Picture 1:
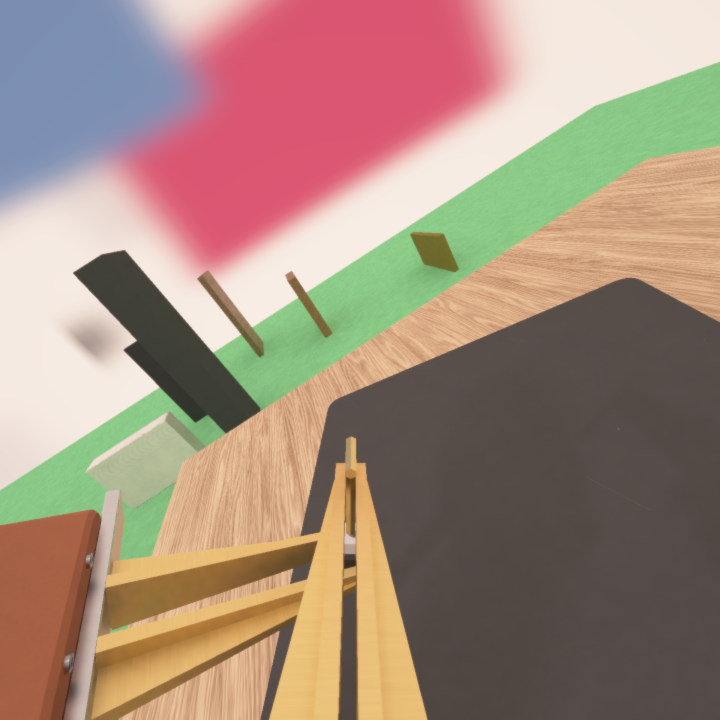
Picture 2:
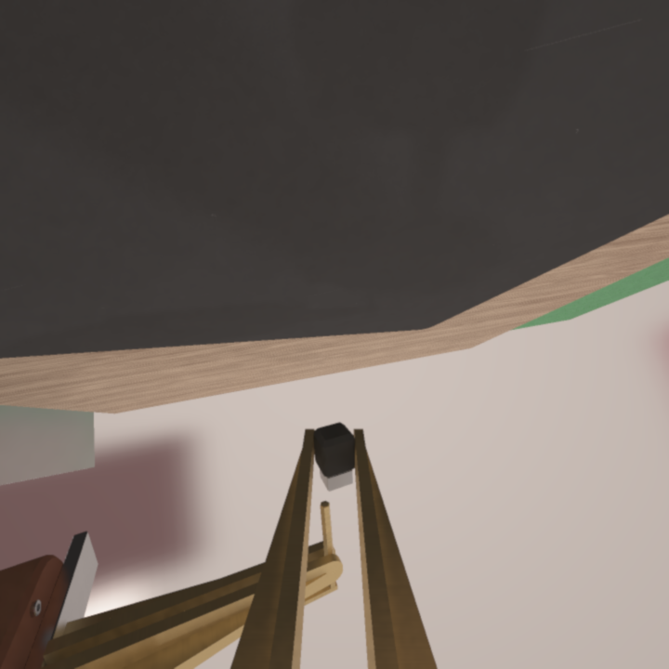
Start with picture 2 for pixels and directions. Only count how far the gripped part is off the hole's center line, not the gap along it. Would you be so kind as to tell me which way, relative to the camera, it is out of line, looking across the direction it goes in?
Toward the camera

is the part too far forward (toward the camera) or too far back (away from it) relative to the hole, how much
too far forward, 3.9 mm

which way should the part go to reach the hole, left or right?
right
